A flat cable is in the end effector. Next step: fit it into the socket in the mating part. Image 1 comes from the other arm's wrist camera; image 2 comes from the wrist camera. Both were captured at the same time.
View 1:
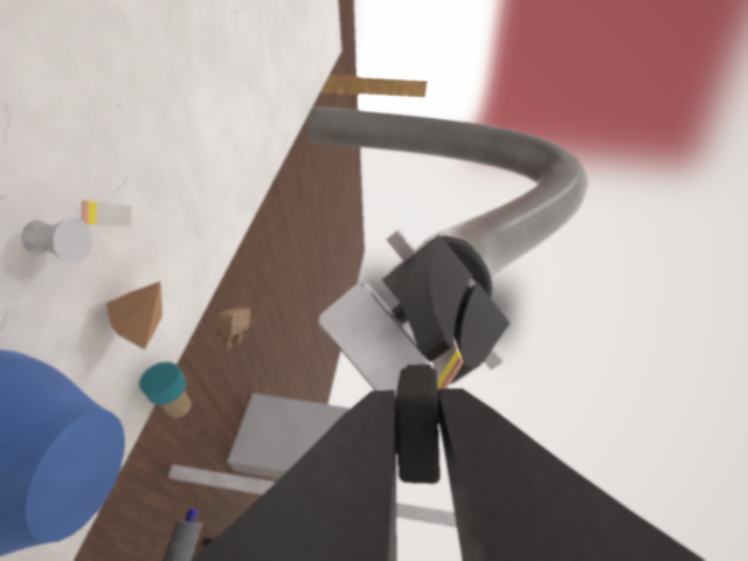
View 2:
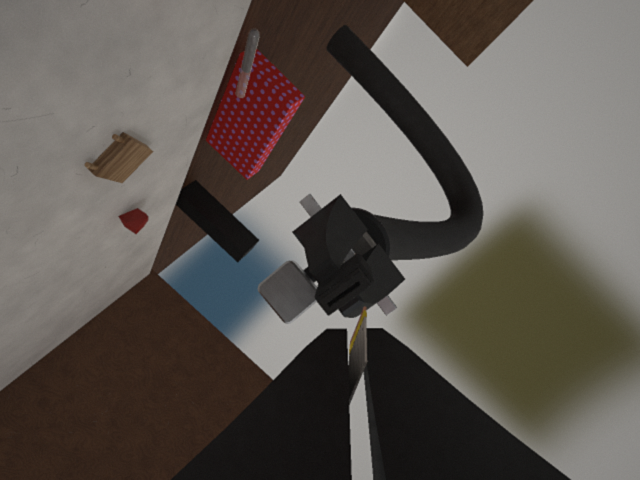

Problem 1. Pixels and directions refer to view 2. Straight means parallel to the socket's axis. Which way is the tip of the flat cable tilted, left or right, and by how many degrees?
Right, 2 degrees
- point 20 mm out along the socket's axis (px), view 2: (342, 314)
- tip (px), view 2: (358, 324)
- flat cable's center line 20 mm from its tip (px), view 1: (444, 356)
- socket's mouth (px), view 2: (343, 294)
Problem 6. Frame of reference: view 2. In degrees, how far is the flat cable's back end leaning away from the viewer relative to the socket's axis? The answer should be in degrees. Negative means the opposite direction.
-3
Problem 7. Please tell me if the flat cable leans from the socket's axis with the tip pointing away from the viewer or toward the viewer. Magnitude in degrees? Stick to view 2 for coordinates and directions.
away, 3°
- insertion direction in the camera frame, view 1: [-0.13, 0.19, -0.97]
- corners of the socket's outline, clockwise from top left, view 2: (327, 303), (358, 281), (360, 284), (329, 306)
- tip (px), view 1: (450, 380)
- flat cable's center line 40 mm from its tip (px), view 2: (355, 386)
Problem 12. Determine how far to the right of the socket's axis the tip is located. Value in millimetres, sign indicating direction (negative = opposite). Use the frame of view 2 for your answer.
5.0
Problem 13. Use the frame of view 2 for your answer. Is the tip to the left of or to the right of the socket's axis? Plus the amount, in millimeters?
right, 5.0 mm
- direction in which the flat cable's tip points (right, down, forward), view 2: [0.12, -0.13, 0.98]
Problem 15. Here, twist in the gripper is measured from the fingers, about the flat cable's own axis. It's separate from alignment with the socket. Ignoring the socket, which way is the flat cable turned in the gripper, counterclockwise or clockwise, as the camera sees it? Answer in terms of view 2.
It's turned clockwise in the gripper.
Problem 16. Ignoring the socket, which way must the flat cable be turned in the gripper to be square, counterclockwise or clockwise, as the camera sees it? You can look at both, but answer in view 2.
It must be turned counterclockwise in the gripper.
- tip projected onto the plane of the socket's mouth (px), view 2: (357, 313)
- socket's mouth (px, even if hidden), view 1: (420, 396)
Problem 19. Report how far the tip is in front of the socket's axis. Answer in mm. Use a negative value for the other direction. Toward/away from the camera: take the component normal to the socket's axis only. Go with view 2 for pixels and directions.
-7.5
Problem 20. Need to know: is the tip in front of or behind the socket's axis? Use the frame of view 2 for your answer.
behind
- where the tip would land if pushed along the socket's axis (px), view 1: (451, 395)
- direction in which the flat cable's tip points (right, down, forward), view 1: [-0.07, 0.19, -0.98]
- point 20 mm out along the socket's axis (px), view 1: (421, 369)
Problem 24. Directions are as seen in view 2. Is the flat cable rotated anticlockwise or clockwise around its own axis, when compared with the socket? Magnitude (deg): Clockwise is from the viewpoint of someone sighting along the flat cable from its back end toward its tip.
anticlockwise, 32°
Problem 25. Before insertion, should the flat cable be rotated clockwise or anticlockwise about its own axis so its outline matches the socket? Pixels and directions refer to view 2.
clockwise
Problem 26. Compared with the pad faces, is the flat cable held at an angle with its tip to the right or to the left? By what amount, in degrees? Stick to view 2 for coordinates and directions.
right, 3°
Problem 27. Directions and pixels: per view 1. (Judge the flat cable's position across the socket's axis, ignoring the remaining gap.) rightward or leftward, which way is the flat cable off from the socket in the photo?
rightward
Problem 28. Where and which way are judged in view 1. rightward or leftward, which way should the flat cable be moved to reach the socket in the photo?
leftward
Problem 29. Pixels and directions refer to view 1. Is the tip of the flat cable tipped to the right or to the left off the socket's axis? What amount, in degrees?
right, 4°
